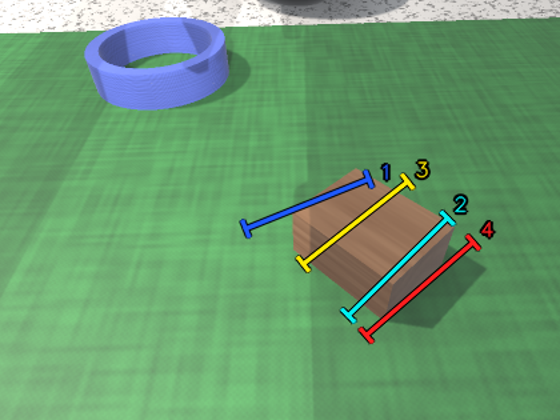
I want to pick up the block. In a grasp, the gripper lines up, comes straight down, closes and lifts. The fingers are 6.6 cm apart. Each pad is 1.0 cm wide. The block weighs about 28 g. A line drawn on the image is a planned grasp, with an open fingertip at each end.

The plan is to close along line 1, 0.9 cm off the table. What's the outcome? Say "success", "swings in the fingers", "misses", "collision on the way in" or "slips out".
slips out
